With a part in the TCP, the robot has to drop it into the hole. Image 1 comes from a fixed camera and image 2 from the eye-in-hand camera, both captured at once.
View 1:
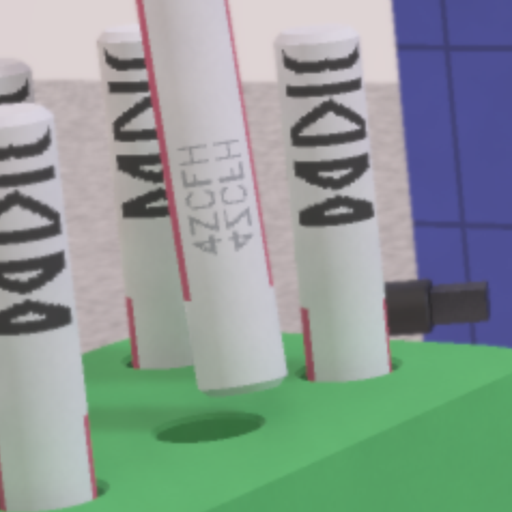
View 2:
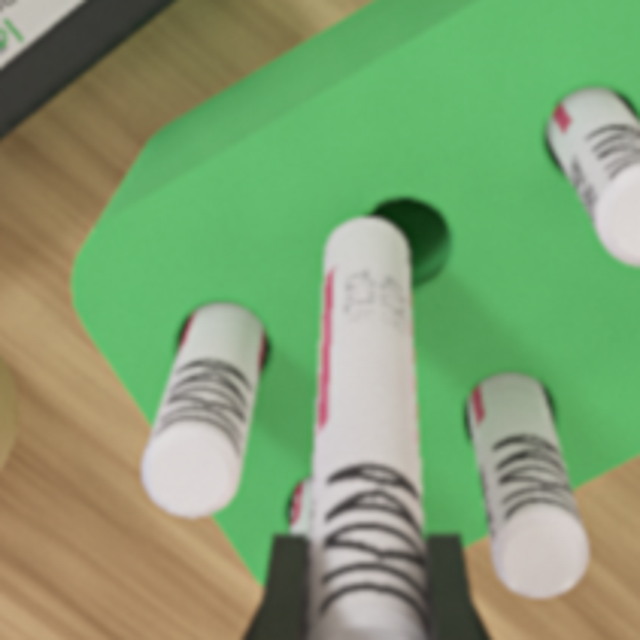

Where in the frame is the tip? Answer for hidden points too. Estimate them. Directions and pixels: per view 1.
[244, 390]
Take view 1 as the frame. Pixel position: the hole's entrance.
[208, 427]
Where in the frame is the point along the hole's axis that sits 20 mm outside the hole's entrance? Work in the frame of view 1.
[189, 254]
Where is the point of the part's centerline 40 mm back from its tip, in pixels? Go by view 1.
[188, 41]
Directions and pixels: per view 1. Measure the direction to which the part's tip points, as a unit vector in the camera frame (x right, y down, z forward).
[0.15, 0.99, 0.06]
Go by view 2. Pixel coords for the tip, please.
[366, 252]
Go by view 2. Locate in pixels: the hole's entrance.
[404, 244]
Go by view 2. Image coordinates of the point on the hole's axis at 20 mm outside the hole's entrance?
[408, 290]
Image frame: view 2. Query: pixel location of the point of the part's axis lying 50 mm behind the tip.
[366, 466]
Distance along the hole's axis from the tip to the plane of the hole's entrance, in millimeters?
3.3 mm
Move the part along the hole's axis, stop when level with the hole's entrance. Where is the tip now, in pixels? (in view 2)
[366, 245]
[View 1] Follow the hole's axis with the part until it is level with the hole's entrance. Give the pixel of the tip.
[247, 418]
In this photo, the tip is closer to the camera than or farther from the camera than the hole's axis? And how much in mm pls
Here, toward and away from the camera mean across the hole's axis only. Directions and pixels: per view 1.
Farther, 1.7 mm
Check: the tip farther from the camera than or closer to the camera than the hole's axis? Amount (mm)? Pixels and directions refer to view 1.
Farther, 1.7 mm
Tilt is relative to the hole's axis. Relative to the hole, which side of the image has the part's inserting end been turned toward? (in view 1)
Right
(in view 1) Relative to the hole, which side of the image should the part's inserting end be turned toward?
Left
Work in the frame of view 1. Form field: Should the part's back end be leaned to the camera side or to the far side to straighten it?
The back end should be leaned 8° to the camera side.
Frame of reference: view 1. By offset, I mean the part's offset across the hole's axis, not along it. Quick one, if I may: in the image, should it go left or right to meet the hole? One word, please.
left
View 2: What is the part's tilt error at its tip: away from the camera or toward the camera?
The tip is off by 9° toward the camera.
